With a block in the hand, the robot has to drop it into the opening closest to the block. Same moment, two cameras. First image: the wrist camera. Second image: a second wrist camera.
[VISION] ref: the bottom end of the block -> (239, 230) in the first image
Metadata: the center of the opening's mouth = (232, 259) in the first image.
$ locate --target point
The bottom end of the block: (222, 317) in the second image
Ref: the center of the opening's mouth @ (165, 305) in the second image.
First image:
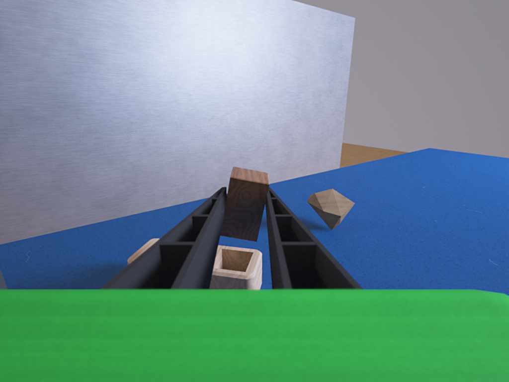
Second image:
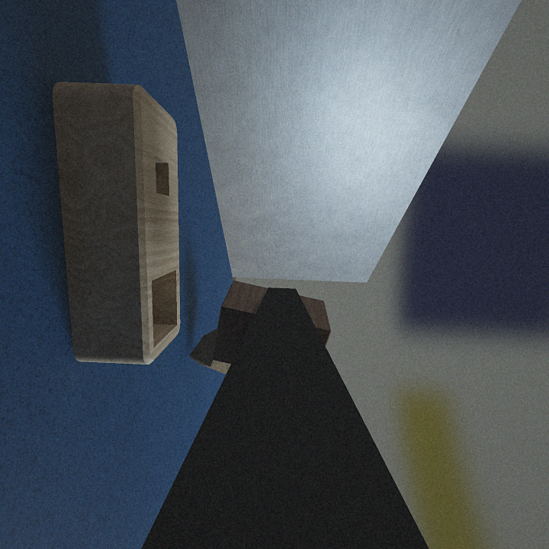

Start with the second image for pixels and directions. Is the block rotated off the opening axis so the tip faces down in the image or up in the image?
up
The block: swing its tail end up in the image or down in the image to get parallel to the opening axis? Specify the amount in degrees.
10° up
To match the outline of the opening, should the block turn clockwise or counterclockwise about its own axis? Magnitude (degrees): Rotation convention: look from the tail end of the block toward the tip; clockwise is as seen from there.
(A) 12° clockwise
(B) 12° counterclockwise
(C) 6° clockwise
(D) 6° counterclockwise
A
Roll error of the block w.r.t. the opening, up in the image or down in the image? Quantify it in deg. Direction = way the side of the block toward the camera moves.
12° down
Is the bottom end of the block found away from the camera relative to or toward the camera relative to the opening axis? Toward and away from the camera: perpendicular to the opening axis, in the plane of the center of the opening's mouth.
away
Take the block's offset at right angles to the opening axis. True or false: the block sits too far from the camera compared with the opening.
True
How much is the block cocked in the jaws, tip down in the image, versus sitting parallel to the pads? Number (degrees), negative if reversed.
-11
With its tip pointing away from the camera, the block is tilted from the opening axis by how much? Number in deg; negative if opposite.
-4
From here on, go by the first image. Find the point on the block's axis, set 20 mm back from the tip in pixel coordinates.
(244, 204)
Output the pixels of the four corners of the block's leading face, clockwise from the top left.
(224, 220), (255, 225), (255, 241), (221, 236)
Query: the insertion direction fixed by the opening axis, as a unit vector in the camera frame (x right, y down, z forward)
[0.00, 0.95, 0.32]
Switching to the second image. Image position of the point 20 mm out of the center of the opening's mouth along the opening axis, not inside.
(214, 307)
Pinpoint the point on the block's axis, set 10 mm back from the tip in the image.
(246, 322)
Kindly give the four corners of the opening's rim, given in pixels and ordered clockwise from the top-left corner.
(151, 280), (176, 269), (177, 325), (153, 348)
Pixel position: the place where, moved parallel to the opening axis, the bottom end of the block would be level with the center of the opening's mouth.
(168, 315)
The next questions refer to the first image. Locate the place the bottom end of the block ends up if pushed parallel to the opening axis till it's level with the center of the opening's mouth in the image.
(240, 258)
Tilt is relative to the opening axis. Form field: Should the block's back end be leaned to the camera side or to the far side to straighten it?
The back end should be leaned 2° to the far side.
